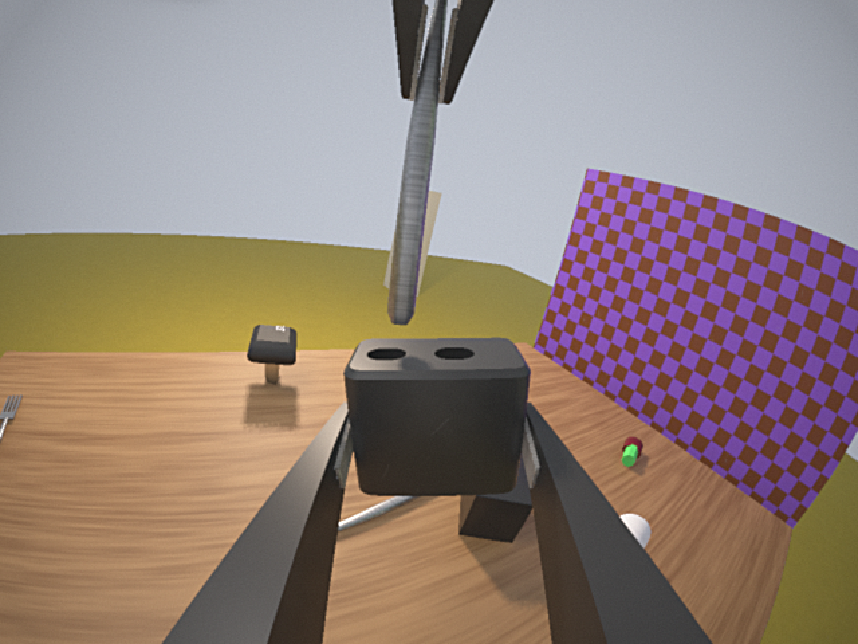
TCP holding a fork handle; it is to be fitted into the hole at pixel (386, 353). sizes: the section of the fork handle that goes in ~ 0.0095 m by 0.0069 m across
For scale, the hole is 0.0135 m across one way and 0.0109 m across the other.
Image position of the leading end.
[399, 323]
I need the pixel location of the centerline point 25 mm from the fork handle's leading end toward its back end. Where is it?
[407, 251]
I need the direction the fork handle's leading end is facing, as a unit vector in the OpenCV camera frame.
[-0.12, 0.96, 0.25]
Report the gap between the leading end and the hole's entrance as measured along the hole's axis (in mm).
8.5
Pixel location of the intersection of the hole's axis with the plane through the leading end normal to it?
[385, 329]
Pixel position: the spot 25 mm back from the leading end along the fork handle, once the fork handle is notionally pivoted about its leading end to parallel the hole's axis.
[397, 251]
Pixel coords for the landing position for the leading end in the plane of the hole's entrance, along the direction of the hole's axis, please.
[400, 346]
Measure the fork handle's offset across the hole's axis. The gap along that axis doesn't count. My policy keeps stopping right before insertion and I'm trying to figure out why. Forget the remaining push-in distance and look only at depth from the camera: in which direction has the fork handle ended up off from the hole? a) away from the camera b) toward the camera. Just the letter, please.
a
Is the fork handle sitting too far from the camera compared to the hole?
Yes
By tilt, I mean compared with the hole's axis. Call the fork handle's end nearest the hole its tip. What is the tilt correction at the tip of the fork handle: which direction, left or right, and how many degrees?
Right, 7°
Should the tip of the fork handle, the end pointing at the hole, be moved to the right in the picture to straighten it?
Yes
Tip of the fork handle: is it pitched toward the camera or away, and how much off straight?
Toward, 2°
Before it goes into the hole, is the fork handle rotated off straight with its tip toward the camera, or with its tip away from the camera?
It's rotated with its tip toward the camera.
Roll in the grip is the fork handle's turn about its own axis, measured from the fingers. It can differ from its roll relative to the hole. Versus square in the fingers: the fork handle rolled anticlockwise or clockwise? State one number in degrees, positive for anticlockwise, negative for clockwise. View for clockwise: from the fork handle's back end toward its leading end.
3
